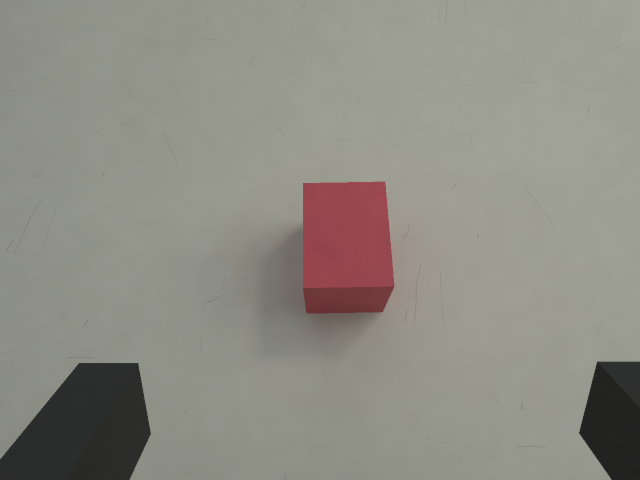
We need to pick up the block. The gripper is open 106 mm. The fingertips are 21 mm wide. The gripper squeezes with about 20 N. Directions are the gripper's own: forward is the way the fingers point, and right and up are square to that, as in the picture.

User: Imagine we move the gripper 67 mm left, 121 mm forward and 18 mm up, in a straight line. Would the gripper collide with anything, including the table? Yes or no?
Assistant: Yes

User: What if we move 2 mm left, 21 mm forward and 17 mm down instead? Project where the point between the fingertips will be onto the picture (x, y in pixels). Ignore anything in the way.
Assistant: (351, 396)

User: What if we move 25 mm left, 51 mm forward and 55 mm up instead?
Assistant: (274, 137)

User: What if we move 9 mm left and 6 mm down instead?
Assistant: (327, 418)

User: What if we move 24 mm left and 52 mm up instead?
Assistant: (253, 187)

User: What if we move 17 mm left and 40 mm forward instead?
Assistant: (300, 313)

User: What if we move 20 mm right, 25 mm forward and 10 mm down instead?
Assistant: (422, 367)
